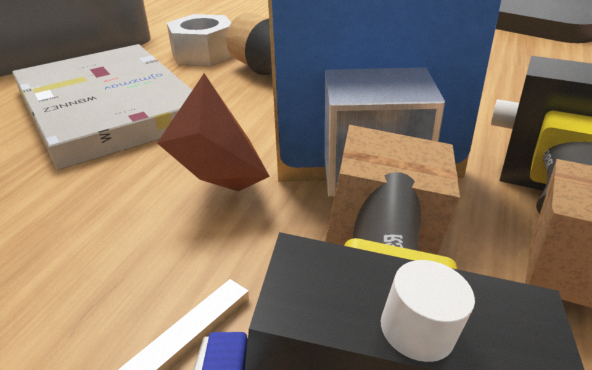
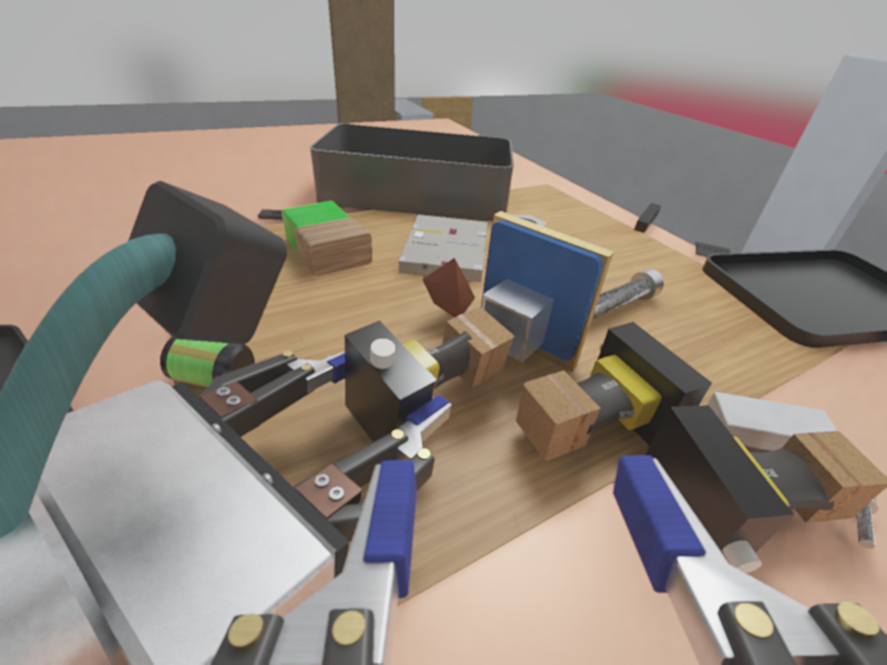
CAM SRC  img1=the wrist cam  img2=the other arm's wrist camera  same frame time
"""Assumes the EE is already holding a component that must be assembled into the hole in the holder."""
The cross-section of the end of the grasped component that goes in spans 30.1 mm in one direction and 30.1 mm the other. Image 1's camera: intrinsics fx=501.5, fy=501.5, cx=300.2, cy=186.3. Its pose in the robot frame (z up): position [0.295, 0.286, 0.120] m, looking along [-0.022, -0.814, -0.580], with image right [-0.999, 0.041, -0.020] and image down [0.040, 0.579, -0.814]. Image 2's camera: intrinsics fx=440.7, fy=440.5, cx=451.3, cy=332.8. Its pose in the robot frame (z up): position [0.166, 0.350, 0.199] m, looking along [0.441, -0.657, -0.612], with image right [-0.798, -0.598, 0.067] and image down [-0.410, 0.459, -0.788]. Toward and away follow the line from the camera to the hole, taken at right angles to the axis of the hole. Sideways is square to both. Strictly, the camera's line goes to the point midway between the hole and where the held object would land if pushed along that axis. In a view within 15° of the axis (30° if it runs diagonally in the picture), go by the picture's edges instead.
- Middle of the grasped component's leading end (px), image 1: (388, 174)
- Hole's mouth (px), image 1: (383, 152)
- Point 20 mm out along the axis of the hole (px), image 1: (392, 188)
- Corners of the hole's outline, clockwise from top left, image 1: (337, 111), (436, 108), (424, 189), (335, 191)
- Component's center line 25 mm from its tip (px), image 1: (386, 225)
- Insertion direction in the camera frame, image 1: [-0.01, -0.58, 0.81]
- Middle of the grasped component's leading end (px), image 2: (491, 338)
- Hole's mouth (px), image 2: (502, 329)
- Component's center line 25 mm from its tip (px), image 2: (461, 354)
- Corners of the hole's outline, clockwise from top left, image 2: (485, 299), (527, 319), (519, 358), (480, 337)
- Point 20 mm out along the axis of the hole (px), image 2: (484, 343)
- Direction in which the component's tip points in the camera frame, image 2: [0.75, -0.36, 0.55]
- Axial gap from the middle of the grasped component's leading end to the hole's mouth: 12 mm
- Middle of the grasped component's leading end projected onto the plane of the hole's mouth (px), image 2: (502, 329)
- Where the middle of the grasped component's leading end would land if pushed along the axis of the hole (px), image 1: (383, 153)
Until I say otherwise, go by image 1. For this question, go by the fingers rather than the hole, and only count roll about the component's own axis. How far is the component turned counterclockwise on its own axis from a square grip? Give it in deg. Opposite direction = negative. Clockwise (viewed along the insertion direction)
-8
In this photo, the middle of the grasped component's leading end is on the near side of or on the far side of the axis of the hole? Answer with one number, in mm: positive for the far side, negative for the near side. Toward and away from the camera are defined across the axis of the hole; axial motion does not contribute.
0
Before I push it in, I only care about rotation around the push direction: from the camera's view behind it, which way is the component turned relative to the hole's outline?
Clockwise
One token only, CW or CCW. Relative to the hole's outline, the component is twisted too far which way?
CW
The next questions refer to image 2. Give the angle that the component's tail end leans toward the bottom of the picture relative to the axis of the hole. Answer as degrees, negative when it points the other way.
-9
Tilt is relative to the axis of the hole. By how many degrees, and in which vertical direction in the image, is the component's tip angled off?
9° down
